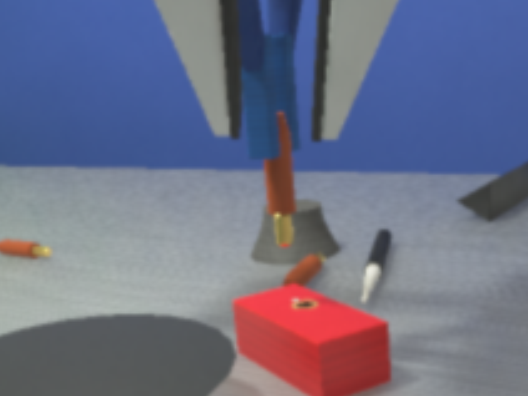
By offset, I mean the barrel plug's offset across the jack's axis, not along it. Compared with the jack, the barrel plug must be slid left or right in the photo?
Right

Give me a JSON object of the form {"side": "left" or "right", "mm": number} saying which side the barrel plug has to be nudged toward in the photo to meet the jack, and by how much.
{"side": "right", "mm": 4.9}

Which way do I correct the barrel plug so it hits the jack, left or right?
right
